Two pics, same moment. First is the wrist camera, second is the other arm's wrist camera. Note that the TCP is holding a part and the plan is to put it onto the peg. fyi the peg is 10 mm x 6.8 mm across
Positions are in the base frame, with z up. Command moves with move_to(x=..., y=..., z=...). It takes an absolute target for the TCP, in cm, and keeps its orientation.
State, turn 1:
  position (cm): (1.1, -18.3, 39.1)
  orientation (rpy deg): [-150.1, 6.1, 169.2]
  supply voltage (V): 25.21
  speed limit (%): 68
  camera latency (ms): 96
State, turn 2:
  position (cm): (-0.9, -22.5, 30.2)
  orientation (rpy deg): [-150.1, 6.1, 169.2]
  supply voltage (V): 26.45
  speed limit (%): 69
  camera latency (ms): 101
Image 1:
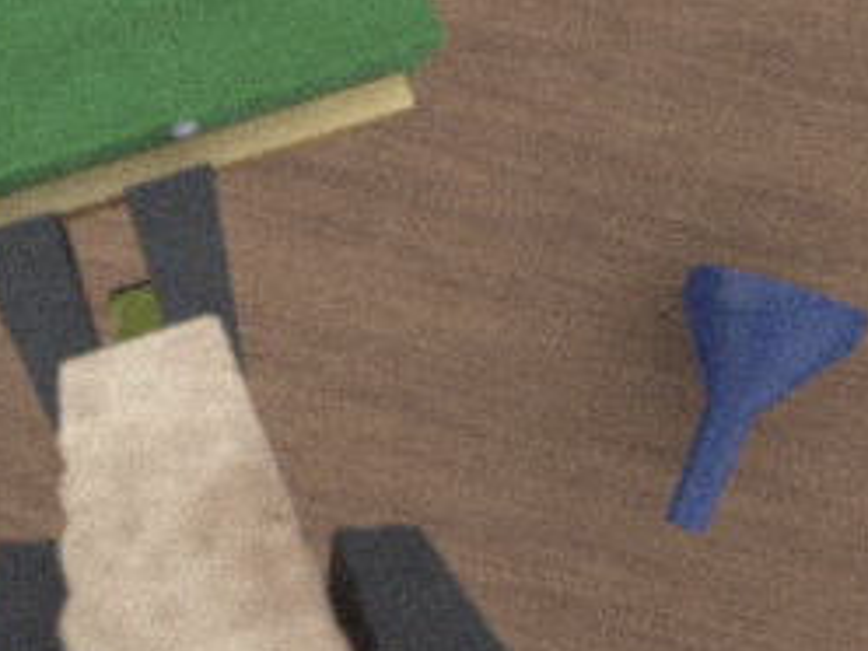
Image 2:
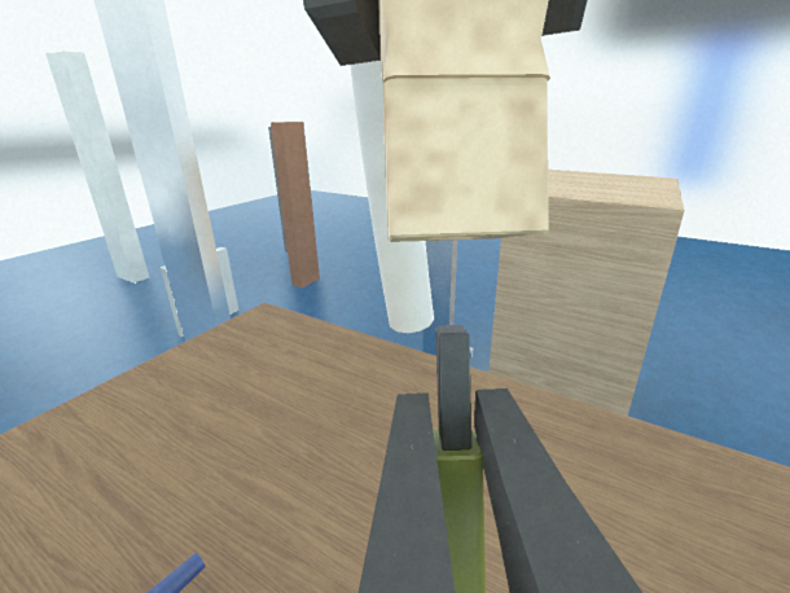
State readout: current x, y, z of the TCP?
(-0.9, -22.5, 30.2)
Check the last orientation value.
[-150.1, 6.1, 169.2]
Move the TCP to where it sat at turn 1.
move_to(x=1.1, y=-18.3, z=39.1)
